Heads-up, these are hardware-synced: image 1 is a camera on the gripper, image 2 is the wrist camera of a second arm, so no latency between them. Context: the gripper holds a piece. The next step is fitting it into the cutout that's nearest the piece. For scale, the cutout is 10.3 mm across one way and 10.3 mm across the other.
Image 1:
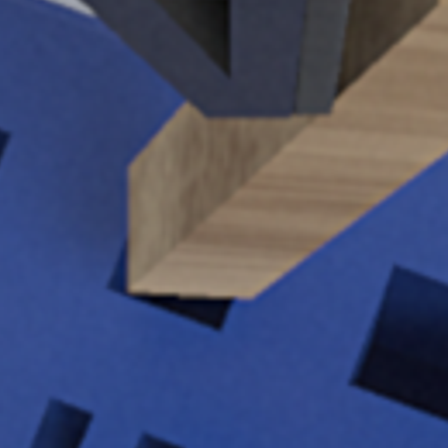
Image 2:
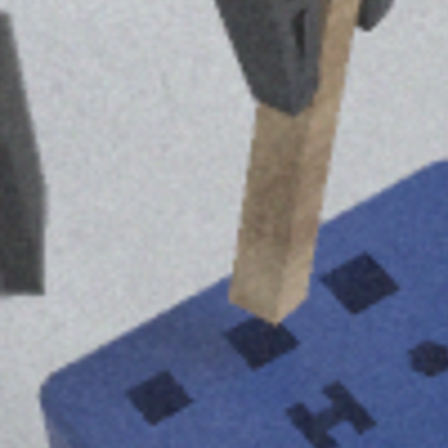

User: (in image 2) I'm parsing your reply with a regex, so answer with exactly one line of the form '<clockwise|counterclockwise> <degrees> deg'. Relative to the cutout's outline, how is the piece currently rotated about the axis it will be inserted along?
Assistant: counterclockwise 22 deg
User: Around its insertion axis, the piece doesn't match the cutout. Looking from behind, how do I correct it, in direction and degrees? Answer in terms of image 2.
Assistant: Clockwise by 22°
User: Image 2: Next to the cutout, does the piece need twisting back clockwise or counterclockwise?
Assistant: clockwise
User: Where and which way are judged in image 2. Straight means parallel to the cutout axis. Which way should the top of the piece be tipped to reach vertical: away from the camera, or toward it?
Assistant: toward
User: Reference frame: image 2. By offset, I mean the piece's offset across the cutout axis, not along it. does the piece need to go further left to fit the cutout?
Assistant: yes
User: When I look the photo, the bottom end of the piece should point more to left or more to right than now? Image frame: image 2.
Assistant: right
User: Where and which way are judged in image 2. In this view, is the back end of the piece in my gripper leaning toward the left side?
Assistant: No
